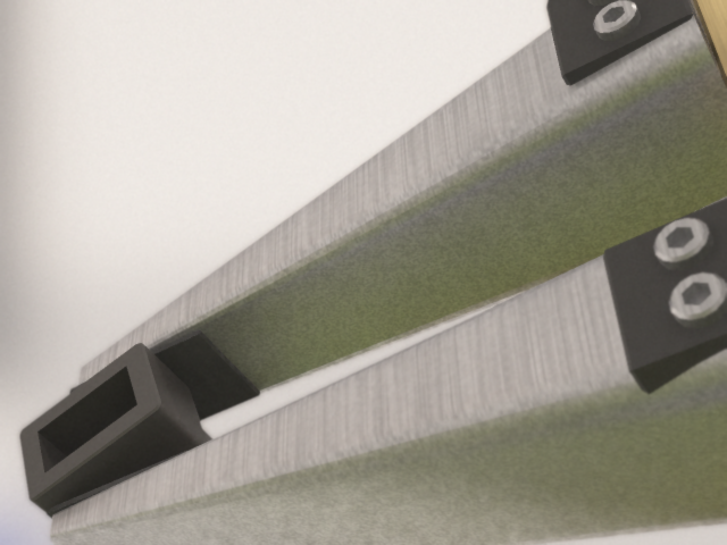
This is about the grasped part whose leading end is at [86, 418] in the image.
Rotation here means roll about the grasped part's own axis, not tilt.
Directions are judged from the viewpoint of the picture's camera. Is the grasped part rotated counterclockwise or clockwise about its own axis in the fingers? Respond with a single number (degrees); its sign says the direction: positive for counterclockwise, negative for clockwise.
19

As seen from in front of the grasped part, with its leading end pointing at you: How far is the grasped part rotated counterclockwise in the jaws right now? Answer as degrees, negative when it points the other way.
19

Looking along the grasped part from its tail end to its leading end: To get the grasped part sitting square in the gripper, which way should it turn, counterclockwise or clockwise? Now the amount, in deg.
19° counterclockwise

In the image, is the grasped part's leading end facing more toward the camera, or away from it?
toward

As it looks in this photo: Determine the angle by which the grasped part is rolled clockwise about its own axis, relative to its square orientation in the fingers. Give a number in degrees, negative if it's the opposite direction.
-19
